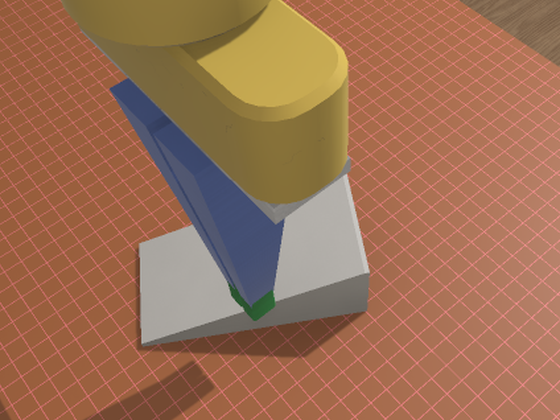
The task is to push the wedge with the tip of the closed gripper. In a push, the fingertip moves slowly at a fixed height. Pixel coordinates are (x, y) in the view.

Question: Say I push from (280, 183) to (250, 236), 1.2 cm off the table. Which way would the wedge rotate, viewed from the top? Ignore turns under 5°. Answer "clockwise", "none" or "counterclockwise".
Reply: counterclockwise
